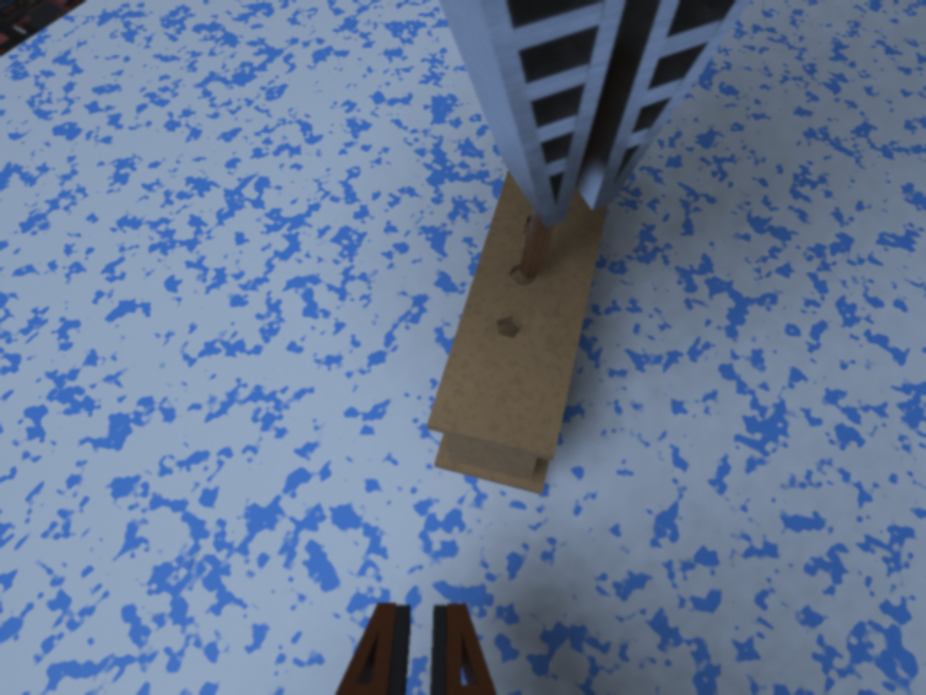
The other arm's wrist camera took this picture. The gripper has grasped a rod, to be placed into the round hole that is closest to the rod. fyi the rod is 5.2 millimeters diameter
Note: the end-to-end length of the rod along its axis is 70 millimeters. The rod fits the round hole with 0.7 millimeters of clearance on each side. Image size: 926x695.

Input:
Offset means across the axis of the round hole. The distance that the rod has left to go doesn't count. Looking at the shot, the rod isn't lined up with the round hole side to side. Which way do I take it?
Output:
Left
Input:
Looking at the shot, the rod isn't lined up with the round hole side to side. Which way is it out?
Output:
Right
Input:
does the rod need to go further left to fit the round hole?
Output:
yes
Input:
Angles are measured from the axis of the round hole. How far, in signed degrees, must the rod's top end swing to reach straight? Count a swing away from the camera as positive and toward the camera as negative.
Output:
+9.3°
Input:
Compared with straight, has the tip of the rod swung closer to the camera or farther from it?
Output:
farther
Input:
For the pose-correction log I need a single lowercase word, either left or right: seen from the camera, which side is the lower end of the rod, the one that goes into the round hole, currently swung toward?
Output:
left
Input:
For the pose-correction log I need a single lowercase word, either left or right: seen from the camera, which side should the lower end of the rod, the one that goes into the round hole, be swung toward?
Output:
right
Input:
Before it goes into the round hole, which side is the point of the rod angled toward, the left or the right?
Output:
It's angled toward the left.
